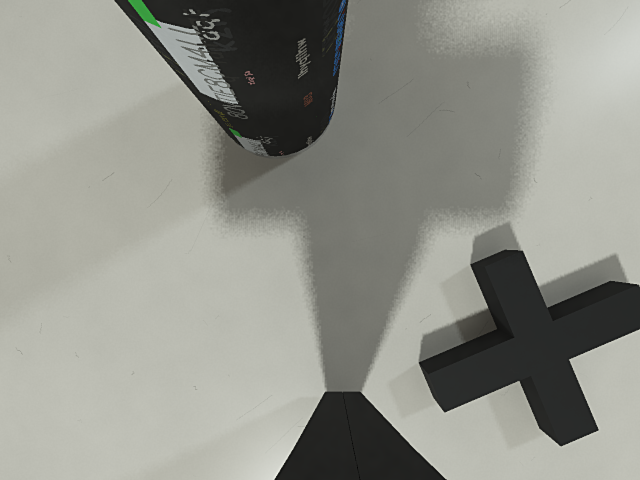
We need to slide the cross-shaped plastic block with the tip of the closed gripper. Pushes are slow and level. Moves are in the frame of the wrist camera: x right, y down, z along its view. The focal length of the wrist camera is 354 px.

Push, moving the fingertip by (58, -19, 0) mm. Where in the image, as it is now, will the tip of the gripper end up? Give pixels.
(479, 363)

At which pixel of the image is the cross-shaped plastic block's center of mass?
(531, 343)

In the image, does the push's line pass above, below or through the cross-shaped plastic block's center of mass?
Through it

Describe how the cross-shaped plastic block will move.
It slides along with almost no turn.
